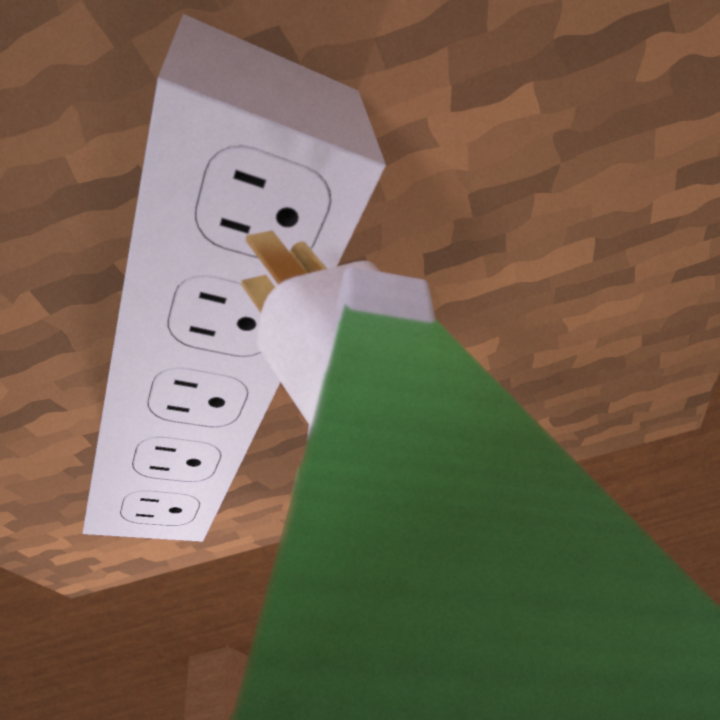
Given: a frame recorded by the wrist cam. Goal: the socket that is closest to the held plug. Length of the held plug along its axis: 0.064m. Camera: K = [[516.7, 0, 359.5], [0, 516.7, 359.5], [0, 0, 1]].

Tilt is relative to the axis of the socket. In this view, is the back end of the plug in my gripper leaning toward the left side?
No
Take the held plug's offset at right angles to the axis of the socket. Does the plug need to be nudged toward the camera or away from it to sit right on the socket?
Toward it
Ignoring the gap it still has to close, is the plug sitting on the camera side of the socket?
No
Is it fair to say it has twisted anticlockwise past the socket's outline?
Yes
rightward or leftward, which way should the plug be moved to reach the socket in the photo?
leftward
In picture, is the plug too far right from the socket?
Yes
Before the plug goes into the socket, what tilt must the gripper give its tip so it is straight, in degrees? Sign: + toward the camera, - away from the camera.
-9°
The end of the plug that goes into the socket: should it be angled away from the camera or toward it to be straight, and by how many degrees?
Away from the camera, 9°
